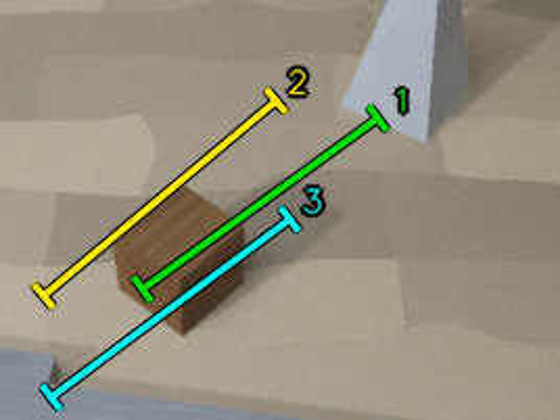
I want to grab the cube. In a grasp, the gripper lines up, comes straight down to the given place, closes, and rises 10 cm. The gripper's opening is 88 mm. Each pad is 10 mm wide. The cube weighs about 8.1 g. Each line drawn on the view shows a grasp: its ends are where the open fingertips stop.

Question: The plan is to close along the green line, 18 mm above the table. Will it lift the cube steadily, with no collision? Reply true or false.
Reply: true
